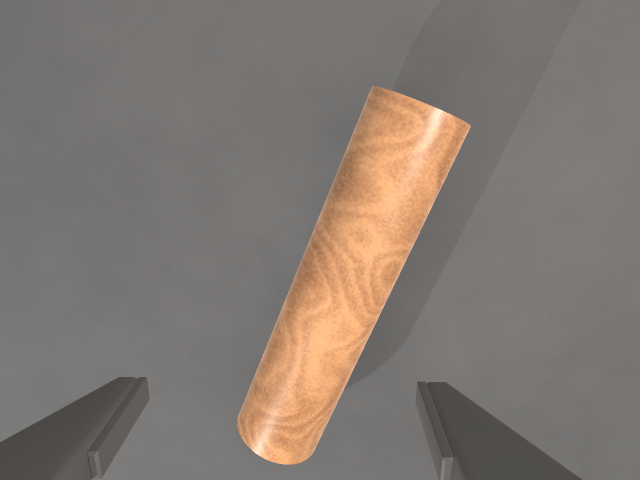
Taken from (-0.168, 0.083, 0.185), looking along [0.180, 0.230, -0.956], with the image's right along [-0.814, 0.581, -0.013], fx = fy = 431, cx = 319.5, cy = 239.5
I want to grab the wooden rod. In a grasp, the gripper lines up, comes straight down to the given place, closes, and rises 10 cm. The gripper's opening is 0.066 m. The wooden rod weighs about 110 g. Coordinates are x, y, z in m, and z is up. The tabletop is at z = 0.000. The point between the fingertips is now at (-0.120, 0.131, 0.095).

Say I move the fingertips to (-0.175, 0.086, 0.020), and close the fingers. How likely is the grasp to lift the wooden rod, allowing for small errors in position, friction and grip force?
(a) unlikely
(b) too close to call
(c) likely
a

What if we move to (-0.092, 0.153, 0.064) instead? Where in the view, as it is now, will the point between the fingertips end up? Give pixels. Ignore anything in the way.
(263, 421)

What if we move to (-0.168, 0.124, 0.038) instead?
(395, 207)
